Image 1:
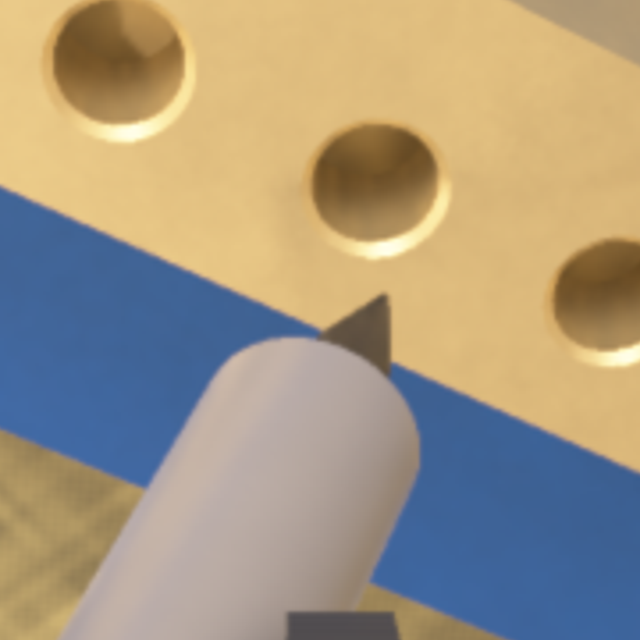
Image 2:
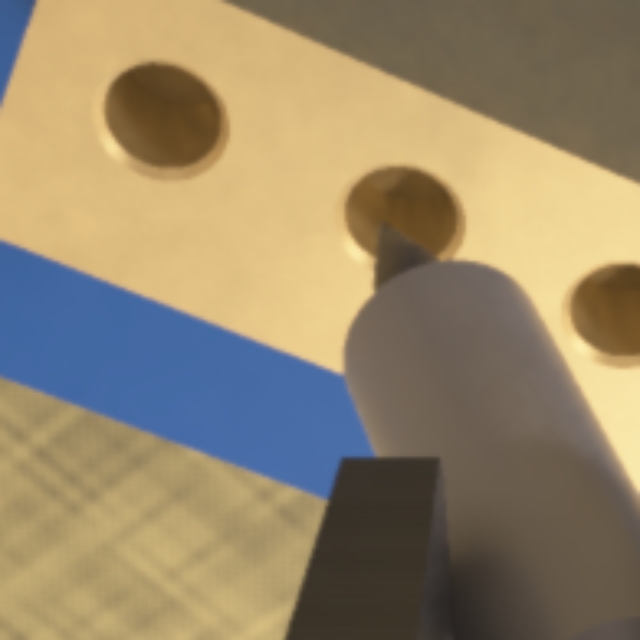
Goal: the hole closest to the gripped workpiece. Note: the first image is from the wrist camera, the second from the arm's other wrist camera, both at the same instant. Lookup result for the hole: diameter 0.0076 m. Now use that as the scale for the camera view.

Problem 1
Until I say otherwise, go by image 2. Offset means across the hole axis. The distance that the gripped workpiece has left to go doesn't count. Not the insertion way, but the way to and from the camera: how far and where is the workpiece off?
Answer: 3.3 mm too close to the camera
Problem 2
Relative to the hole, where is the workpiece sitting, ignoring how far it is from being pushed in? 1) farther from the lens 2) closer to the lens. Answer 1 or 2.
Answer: 2
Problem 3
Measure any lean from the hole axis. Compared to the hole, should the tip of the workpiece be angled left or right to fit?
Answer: Right.
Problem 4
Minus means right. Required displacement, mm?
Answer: -1.0 mm
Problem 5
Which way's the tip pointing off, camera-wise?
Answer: Away from the camera.
